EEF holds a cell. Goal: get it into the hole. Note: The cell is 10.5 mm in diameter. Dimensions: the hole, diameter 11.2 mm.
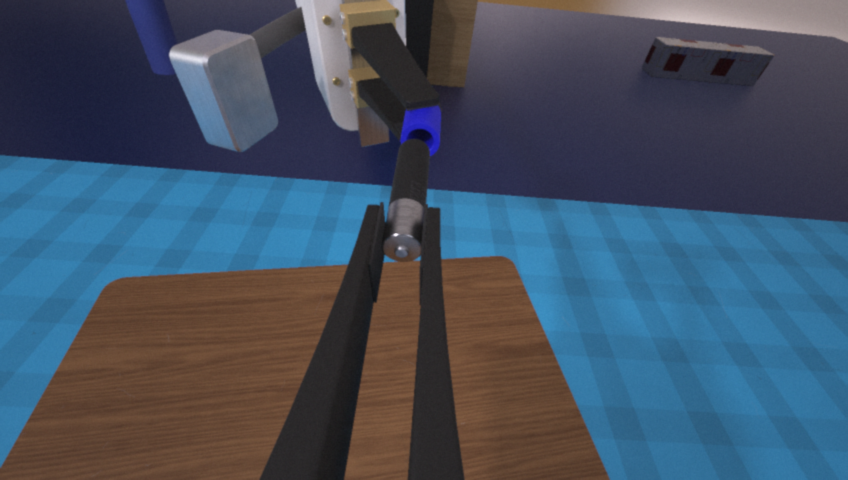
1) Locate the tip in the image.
[414, 152]
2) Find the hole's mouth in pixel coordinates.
[420, 141]
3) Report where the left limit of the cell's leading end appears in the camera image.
[399, 150]
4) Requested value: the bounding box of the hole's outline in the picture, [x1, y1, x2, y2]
[406, 129, 433, 153]
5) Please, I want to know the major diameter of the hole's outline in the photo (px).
27 px
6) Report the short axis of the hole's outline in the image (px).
24 px
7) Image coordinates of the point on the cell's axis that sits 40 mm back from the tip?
[403, 238]
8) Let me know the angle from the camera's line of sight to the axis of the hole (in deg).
32°
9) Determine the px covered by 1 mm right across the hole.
2.4
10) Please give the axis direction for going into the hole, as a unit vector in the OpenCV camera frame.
[0.06, -0.73, 0.68]
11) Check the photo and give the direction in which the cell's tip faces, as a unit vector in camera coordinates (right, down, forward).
[0.06, -0.73, 0.68]
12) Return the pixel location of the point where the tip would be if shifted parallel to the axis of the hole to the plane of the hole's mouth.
[419, 109]
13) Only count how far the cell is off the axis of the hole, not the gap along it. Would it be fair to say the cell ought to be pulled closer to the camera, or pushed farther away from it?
pushed
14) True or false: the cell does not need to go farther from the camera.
False
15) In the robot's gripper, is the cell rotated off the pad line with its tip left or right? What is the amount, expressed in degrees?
0°
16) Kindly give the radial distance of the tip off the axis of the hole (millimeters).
14 mm
